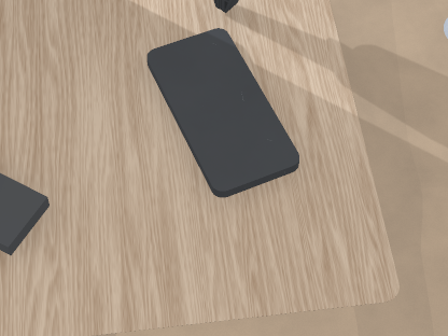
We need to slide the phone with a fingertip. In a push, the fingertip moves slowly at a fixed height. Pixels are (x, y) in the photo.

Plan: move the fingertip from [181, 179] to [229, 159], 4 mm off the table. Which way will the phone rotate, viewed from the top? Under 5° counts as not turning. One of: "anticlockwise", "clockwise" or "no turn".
anticlockwise

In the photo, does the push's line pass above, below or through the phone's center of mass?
Below it
